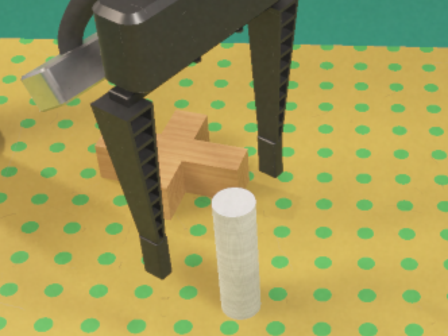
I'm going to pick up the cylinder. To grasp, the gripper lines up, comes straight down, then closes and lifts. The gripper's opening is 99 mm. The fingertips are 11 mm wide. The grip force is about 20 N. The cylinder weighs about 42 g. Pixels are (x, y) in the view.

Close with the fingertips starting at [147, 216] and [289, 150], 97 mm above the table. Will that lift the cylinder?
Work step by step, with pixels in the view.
Way in: clear.
Between the pads: nothing. They close 6 mm short of it.
Answer: No
